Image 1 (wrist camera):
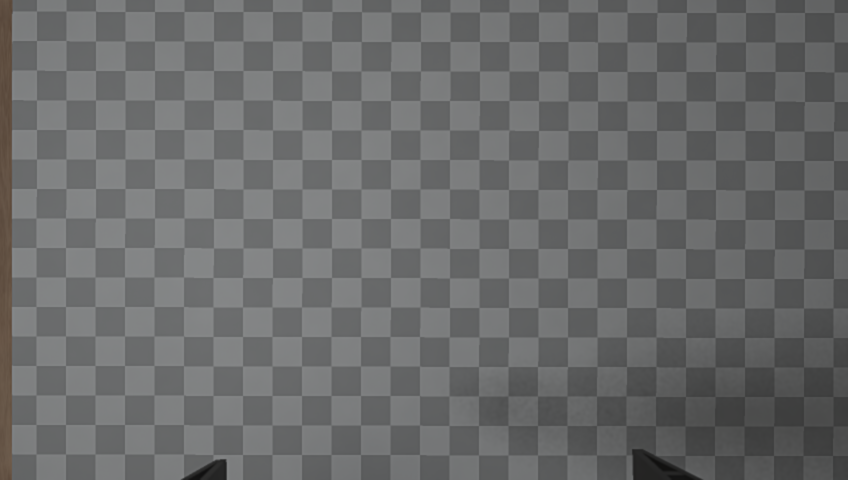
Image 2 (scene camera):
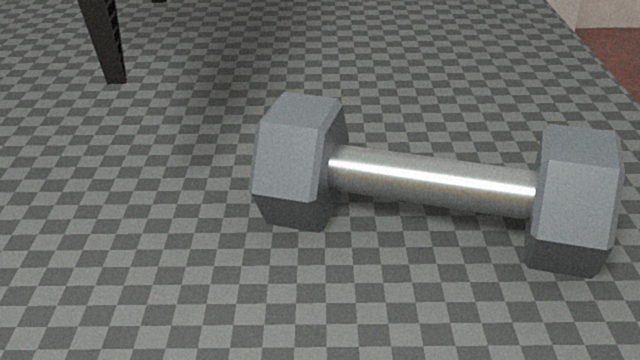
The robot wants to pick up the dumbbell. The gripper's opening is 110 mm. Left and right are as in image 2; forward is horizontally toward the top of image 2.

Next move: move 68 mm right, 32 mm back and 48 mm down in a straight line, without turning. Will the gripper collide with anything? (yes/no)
no
